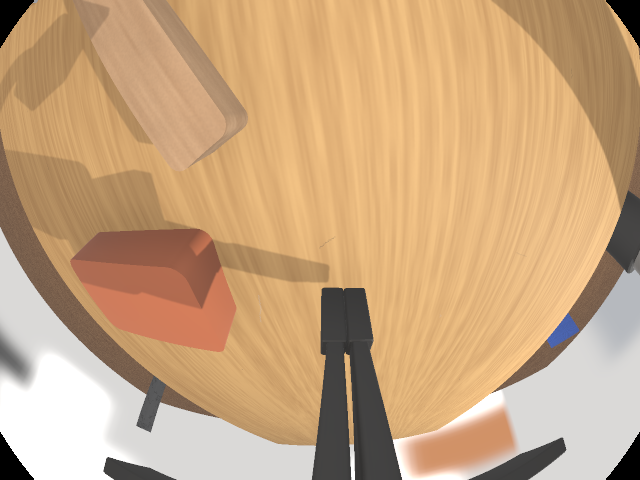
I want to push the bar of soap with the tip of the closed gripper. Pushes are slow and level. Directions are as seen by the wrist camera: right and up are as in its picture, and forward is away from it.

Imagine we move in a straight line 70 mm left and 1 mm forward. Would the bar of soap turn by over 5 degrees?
No

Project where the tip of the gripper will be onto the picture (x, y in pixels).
[190, 289]

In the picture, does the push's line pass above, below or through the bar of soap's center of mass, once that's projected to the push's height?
Through it

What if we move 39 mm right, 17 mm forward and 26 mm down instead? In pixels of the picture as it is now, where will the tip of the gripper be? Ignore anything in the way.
[409, 332]

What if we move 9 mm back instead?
[344, 301]

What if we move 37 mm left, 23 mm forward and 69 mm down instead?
[274, 392]
